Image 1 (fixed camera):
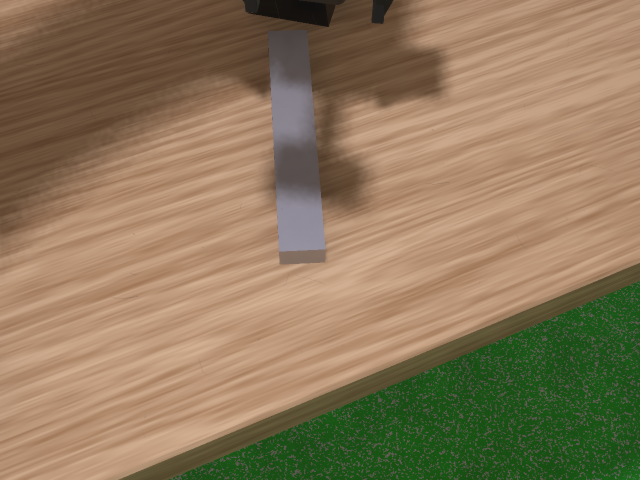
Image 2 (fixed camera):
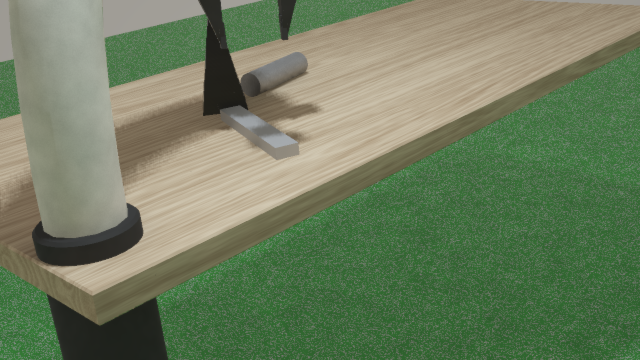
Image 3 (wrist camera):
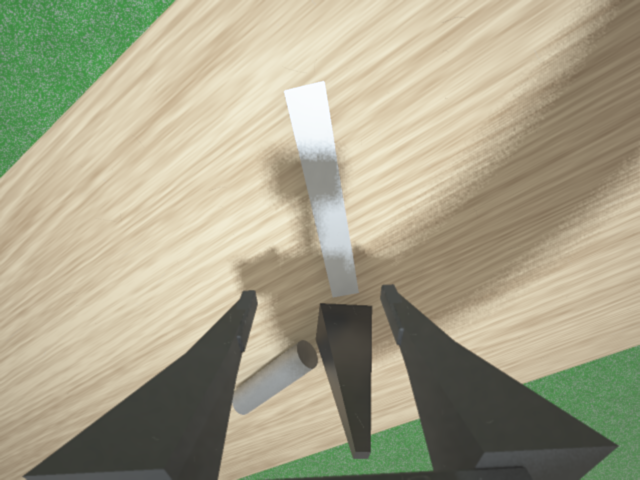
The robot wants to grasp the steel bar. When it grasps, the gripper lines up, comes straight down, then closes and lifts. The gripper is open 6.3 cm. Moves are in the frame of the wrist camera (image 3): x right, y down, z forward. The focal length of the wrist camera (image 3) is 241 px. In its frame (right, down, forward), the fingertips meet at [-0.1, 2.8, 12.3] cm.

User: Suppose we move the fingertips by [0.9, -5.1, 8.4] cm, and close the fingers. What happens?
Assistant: It's held firmly, and lifts cleanly.
